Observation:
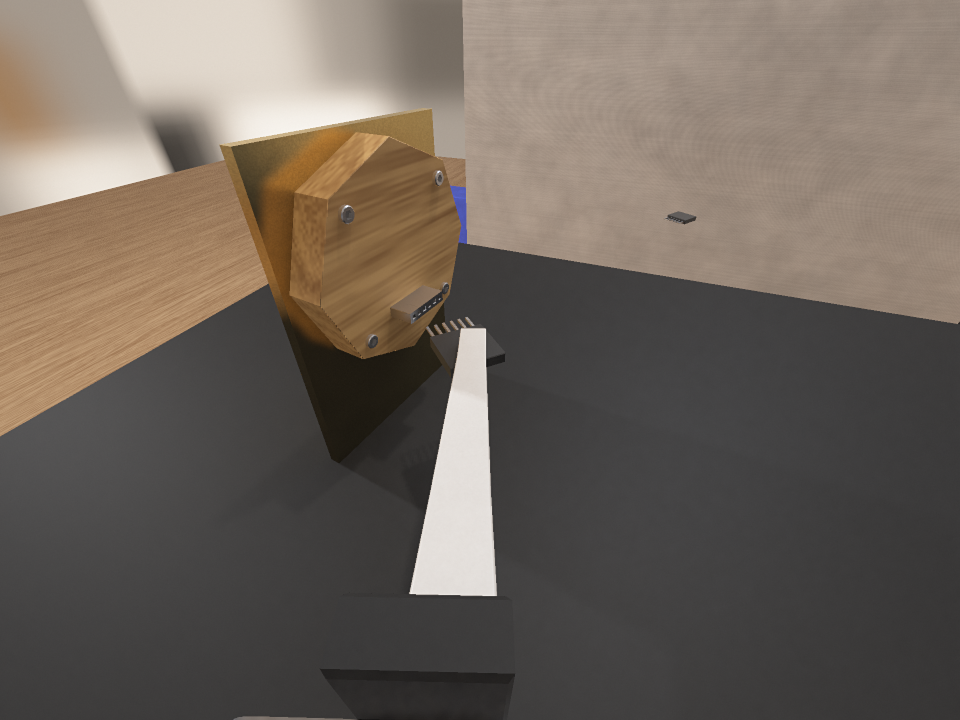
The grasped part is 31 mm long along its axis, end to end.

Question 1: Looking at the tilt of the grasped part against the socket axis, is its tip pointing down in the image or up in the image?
Up
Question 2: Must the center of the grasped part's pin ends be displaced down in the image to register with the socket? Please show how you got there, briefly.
Tip at (447, 322), socket at (427, 306)
Gap along the axis ≈ 8.3 mm
Pushed straight in, it lands at (430, 317)
Its miss has a component of 9.1 px down in the image
Scale that way ≈ 2.39 px/mm
Offset = 9.1 / 2.39 = 3.8 mm
Answer: No
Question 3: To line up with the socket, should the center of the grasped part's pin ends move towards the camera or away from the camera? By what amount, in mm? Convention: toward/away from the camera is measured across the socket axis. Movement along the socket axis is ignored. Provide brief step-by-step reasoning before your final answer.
Tip at (447, 322), socket at (427, 306)
Gap along the axis ≈ 8.3 mm
Pushed straight in, it lands at (430, 317)
Its miss has a component of 6.5 px away from the camera
Scale that way ≈ 1.29 px/mm
Offset = 6.5 / 1.29 = 5.0 mm
Answer: Towards, 5.0 mm
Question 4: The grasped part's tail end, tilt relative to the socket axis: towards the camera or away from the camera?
Towards
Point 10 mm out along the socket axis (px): (447, 313)
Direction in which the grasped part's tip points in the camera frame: [-0.44, -0.57, 0.69]
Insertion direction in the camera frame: [-0.86, -0.31, 0.39]
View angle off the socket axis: 57°
